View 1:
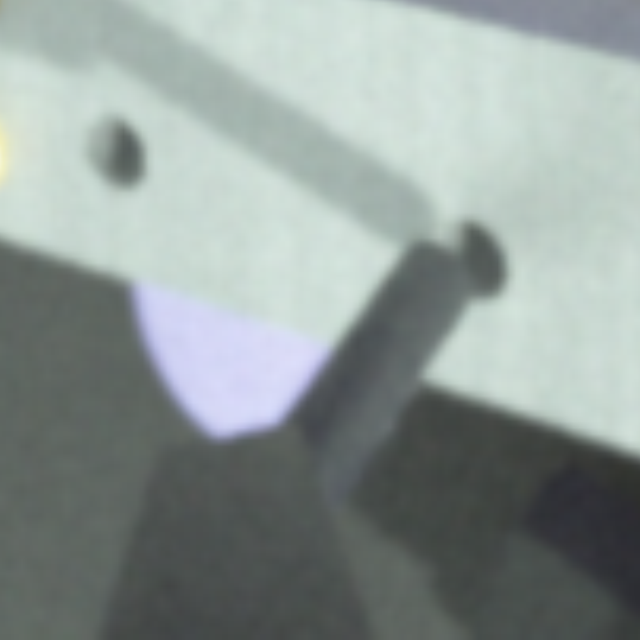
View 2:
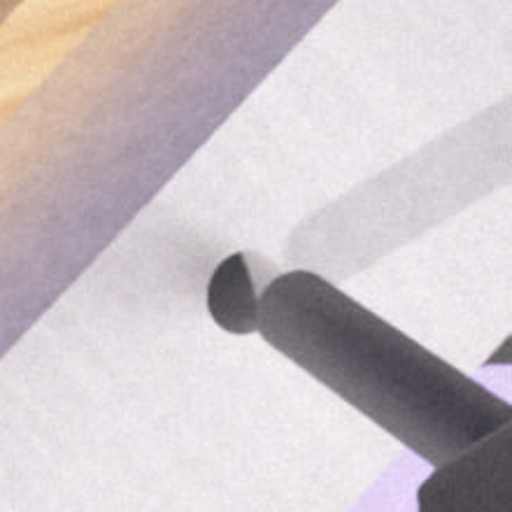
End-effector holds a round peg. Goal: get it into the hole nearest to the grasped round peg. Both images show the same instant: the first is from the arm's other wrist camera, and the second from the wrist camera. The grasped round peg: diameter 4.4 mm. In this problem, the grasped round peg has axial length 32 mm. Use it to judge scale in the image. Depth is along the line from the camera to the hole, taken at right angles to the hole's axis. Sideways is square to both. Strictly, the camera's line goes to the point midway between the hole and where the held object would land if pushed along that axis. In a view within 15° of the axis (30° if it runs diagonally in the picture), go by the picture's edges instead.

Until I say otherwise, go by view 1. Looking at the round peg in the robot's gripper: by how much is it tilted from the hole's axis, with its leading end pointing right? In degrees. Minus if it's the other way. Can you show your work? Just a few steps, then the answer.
Leading end at (436, 277)
10 mm back along its center line: (364, 382)
If it were straight, that would be at (344, 379)
The difference has a component of 16.8 px right
At about 21.87 px/mm, that's 16.8 / 21.87 = 0.8 mm
Its tail end leans asin(0.8 / 10) = 5° that way, so its leading end points left
Answer: -5

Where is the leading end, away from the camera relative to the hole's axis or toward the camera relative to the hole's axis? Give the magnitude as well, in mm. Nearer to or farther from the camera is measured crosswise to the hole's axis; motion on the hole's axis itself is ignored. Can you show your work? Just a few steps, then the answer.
View 1: leading end at (436, 277), hole at (470, 260)
View 2: leading end at (291, 308), hole at (245, 292)
Let g be the gap along the axis, d the offset away from view 1's camera, and s the offset to the right in view 1
s ≈ -0.7 mm
In view 1 it looks 1.9 mm out along the axis: 0.65 g + 0.76 d = 1.9
In view 2 it looks 2.3 mm out along the axis: 0.58 g - 0.43 d - 0.69 s = 2.3
Solving: g = 3.1 mm, d = -0.1 mm
Answer: 0.1 mm toward

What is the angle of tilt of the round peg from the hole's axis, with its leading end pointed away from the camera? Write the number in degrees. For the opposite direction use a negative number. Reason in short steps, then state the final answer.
Leading end at (436, 277)
10 mm back along its center line: (364, 382)
If it were straight, that would be at (344, 379)
The difference has a component of 12.4 px toward the camera
At about 15.46 px/mm, that's 12.4 / 15.46 = 0.8 mm
Its tail end leans asin(0.8 / 10) = 5° that way, so its leading end points away from the camera
Answer: 5
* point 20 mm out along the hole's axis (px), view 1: (280, 472)
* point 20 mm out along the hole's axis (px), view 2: (491, 408)
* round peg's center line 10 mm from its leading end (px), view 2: (397, 383)
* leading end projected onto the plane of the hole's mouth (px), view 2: (257, 292)
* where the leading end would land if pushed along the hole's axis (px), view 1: (462, 249)

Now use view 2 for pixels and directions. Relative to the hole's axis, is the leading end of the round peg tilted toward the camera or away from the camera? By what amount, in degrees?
1° away

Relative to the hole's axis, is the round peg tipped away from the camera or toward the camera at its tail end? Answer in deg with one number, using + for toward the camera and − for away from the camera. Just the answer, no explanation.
1
